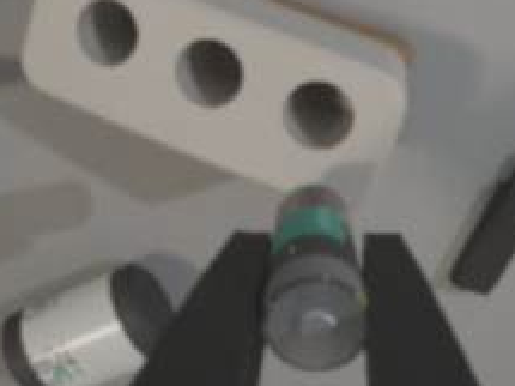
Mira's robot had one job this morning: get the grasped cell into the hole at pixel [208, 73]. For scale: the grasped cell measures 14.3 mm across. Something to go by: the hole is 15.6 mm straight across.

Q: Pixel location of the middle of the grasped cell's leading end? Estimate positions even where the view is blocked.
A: [312, 217]
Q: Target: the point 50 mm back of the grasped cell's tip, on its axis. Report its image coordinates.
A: [317, 326]
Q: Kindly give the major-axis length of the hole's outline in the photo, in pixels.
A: 72 px
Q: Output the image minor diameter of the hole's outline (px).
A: 67 px
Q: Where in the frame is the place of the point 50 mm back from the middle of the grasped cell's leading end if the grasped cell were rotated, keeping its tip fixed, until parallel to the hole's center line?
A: [264, 364]
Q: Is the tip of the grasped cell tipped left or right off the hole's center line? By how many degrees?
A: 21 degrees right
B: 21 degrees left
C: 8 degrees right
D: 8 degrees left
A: D
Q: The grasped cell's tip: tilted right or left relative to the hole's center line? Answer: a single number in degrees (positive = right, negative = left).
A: -8
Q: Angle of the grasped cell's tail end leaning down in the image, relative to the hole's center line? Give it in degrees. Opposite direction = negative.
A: -7
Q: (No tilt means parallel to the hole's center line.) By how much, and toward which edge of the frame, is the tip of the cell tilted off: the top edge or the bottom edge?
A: 7° toward the bottom edge
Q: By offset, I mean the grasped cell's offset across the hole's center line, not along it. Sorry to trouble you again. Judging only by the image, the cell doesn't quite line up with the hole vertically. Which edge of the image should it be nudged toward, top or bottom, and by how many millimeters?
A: Top, 25 mm
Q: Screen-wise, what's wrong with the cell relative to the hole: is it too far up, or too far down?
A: It's too far down on the screen.
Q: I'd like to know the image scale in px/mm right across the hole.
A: 4.4
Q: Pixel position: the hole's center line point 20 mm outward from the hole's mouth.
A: [180, 95]
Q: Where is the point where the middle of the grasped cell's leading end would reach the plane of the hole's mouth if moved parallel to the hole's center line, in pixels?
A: [321, 187]
